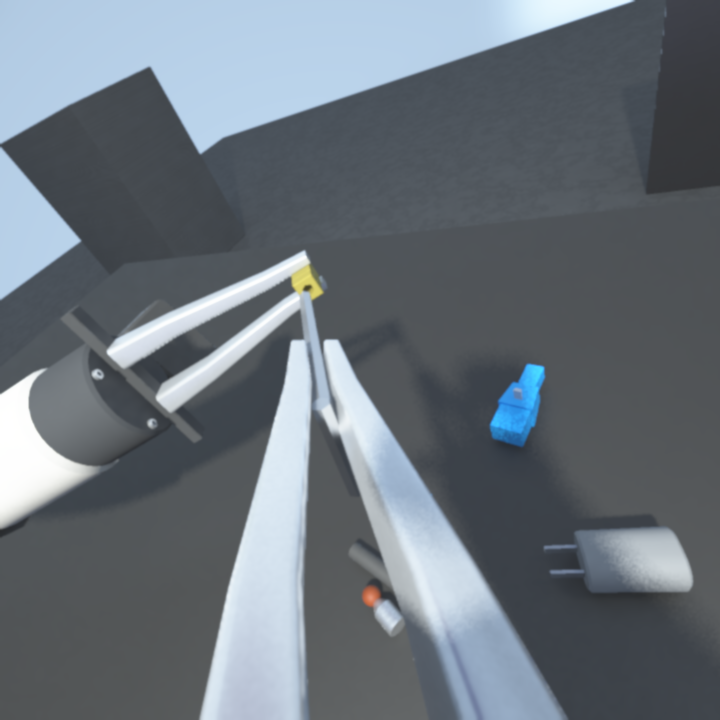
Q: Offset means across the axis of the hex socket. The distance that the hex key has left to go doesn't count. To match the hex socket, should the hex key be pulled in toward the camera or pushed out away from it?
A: Pushed out
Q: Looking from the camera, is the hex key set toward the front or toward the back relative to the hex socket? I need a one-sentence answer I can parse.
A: It is set toward the front.
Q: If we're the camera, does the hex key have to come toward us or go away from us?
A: away from us
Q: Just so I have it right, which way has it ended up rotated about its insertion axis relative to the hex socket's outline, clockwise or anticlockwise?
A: Clockwise
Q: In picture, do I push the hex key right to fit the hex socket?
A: Yes
